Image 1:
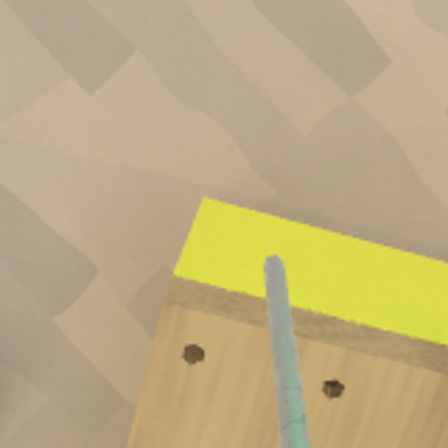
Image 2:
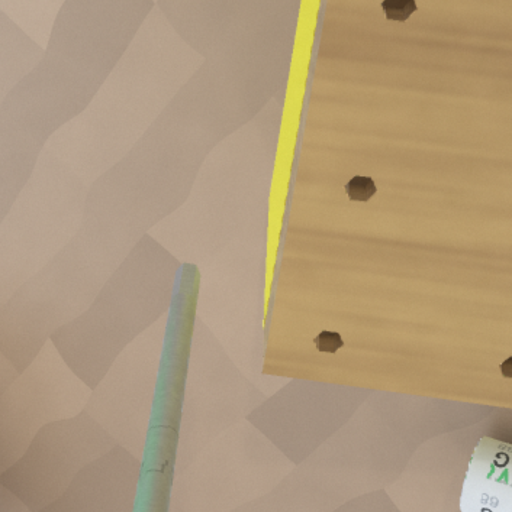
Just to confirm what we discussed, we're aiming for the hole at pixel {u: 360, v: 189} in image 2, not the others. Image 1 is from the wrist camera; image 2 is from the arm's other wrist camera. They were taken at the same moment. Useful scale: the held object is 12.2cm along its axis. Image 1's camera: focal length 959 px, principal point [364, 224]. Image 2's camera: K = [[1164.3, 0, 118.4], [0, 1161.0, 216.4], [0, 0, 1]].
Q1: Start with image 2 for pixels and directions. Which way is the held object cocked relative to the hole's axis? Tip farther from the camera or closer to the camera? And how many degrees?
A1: 7.1 degrees farther

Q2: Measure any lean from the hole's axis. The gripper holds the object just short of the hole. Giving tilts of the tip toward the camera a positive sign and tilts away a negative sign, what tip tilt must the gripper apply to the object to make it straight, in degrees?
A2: +7.1°

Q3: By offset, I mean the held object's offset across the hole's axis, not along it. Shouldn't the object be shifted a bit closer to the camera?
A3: Yes

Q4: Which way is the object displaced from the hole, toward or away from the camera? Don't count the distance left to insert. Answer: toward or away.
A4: away

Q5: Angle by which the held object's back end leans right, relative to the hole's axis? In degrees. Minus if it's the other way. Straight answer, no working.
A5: +0.7

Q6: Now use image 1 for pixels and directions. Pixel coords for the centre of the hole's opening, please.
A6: [333, 389]

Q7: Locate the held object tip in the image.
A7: [273, 263]

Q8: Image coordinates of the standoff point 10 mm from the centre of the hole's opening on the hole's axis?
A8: [332, 419]

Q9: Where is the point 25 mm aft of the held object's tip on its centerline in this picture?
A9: [282, 334]

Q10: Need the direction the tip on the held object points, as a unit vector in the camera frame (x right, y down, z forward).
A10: [-0.14, -0.40, 0.91]

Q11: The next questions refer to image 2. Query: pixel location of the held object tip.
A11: [188, 272]

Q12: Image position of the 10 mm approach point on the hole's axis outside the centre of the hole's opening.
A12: [364, 227]

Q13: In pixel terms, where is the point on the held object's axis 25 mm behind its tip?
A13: [174, 361]

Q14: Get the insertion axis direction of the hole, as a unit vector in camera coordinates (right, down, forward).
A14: [0.13, -0.51, 0.85]

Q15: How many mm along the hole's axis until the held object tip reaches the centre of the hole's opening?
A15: 0 mm

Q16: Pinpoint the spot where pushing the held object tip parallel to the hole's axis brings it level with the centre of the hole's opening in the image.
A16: [188, 271]

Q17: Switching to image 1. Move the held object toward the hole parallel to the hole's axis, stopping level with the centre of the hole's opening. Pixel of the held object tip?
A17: [273, 262]
